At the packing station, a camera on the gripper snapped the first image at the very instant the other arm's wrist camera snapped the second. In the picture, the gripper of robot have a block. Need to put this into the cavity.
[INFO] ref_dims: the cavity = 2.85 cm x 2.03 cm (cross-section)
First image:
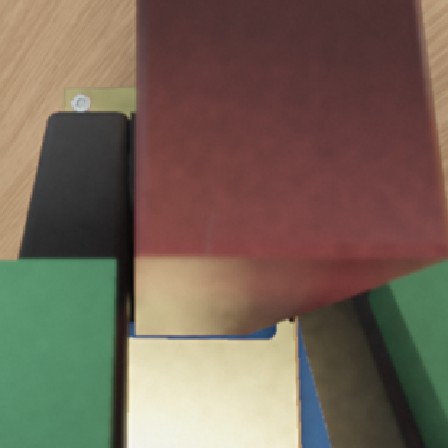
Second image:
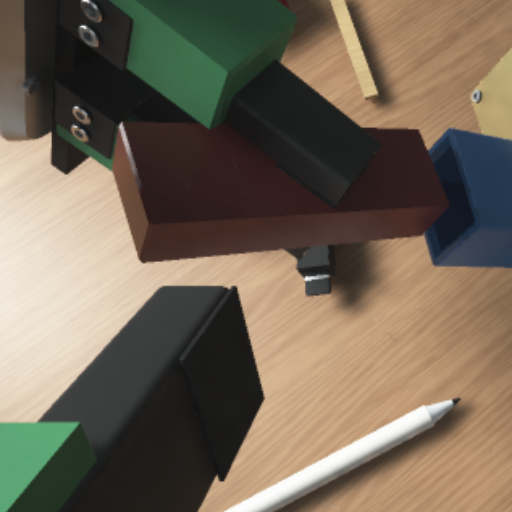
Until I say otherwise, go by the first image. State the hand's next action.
Tilt the block's back end 4° left and 6° down in the image, pivoting on its leading end. Move the block 1.8 mm right and 3.6 mm up in the image. Then slide it straight in.

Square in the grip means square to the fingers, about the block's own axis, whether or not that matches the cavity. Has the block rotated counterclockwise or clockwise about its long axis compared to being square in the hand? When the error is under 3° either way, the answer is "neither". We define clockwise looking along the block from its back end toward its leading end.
neither
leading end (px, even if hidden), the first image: (189, 256)
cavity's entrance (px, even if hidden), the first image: (198, 239)
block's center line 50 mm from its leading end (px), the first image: (221, 183)
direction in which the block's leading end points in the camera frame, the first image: [0.00, 0.29, 0.96]
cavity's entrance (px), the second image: (441, 198)
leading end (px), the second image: (421, 183)
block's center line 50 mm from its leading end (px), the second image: (270, 189)
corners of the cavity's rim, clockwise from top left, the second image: (446, 143), (470, 221), (436, 251), (415, 177)
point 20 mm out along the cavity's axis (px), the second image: (389, 192)
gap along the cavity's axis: 7.8 mm
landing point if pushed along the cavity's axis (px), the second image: (441, 186)
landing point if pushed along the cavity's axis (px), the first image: (189, 258)
